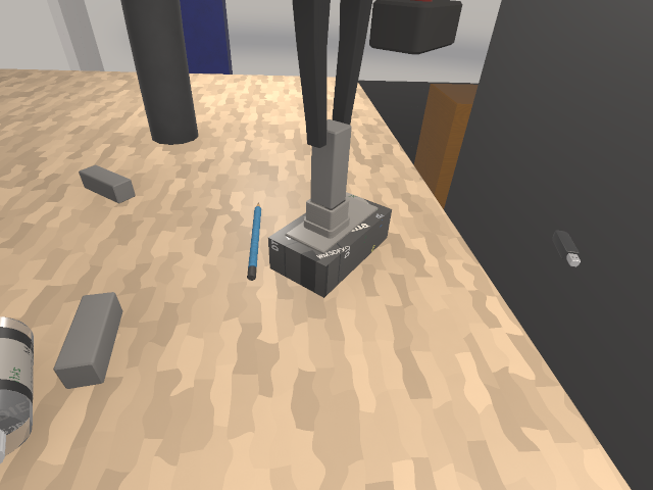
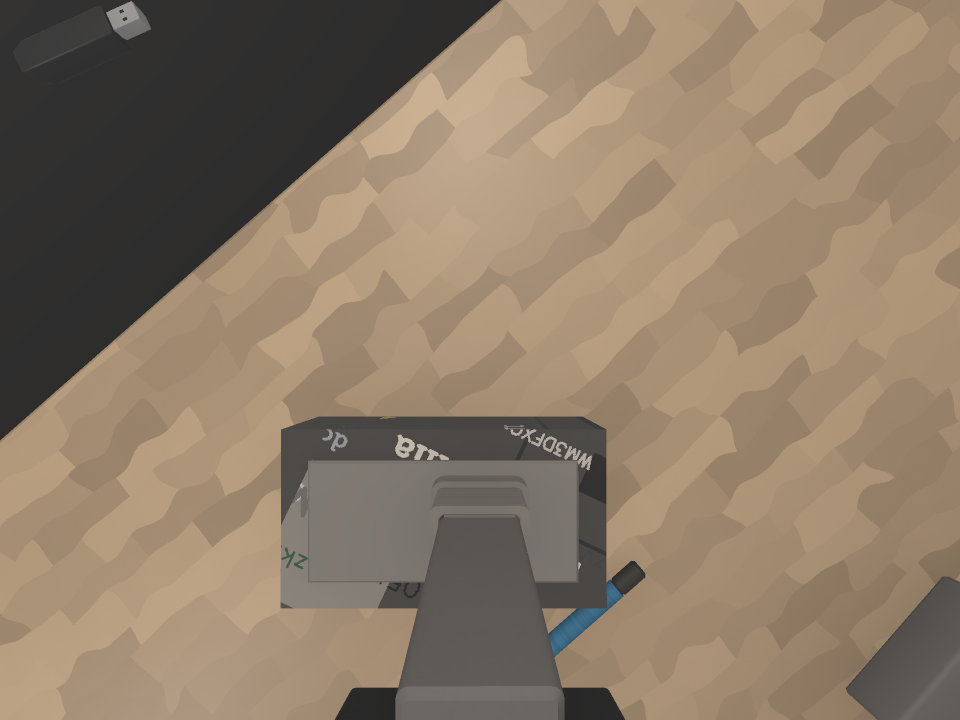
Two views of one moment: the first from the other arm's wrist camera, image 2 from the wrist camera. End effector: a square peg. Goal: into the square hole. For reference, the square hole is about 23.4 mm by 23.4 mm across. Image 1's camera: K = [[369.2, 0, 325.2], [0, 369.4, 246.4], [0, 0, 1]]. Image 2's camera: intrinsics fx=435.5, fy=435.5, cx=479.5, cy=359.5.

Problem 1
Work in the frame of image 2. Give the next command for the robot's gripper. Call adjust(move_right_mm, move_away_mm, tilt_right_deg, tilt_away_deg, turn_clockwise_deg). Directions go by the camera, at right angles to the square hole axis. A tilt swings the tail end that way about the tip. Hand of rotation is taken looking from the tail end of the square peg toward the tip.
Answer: adjust(0.0, -0.1, 0, 0, 0)
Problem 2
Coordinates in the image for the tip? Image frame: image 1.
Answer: (328, 200)
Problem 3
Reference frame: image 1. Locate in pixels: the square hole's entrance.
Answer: (328, 200)
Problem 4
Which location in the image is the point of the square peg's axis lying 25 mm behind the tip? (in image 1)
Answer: (329, 174)
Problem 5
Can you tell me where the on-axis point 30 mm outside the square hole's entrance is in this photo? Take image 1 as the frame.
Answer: (329, 169)
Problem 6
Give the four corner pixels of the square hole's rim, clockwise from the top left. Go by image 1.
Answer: (309, 201), (325, 191), (346, 200), (331, 210)
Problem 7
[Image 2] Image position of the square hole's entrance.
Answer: (479, 555)
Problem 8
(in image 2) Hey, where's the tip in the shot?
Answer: (479, 556)
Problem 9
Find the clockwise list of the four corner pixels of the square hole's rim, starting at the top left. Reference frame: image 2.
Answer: (439, 515), (520, 515), (520, 596), (439, 596)
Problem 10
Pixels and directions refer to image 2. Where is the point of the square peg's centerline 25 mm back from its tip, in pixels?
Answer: (479, 605)
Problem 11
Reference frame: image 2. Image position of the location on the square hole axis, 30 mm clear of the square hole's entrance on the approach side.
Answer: (479, 616)
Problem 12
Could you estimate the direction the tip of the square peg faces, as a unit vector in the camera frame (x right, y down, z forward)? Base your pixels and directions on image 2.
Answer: [0.00, 0.00, 1.00]
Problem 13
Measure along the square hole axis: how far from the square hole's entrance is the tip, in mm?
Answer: 0.2 mm
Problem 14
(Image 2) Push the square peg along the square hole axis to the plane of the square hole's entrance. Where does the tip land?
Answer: (479, 556)
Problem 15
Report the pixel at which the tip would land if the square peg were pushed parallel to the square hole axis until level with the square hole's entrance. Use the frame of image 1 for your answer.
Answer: (328, 200)
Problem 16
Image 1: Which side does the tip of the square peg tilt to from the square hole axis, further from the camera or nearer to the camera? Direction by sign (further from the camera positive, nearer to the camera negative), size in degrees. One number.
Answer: 0.1
